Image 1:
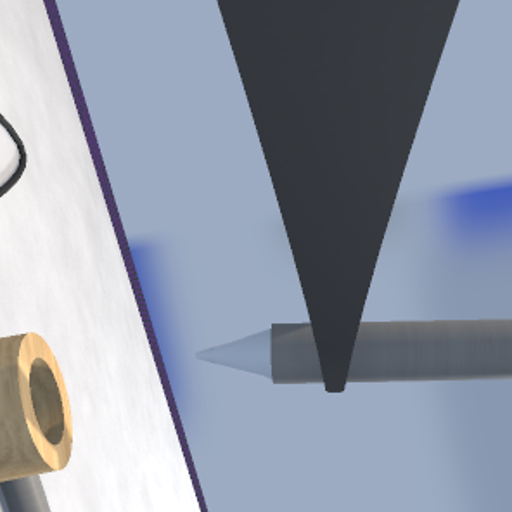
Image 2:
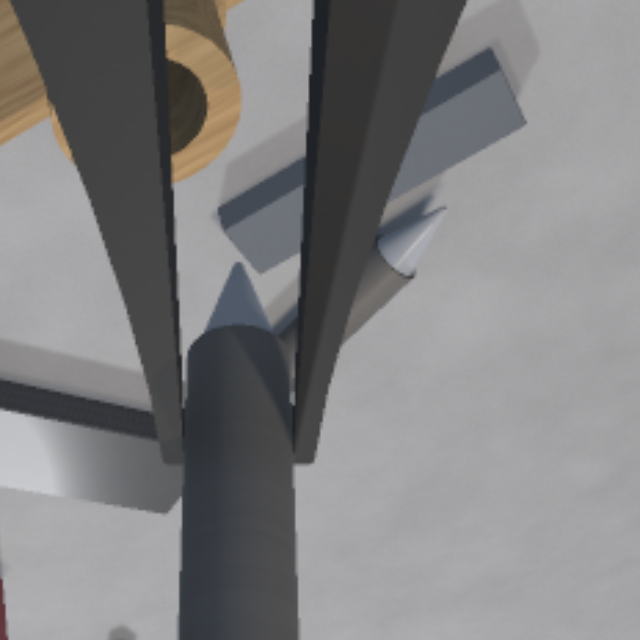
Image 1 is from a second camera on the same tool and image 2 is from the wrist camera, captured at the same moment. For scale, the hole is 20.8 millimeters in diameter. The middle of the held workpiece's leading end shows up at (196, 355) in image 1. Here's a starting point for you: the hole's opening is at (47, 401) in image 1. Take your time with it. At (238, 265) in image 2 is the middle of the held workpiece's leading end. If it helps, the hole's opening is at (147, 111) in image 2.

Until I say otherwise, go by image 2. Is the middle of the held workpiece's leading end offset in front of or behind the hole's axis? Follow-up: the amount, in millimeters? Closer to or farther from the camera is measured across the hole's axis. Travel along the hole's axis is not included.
6.1 mm behind

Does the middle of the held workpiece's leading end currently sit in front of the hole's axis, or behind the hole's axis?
Behind

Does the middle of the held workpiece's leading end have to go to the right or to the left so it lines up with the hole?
Left

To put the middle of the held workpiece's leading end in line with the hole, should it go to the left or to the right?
Left

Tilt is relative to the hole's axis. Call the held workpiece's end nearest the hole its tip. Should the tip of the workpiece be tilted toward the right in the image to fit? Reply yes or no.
no
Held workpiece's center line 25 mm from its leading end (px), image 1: (295, 353)
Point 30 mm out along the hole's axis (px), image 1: (176, 377)
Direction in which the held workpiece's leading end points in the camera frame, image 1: [-1.00, 0.02, -0.01]
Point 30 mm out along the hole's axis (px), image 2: (175, 230)
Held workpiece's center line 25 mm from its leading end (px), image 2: (238, 389)
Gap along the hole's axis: 34.6 mm
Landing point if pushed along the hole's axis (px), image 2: (201, 128)
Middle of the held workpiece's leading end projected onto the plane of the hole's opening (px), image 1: (56, 381)

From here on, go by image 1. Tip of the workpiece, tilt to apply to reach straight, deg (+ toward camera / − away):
6°

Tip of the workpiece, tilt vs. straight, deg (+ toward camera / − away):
-6°
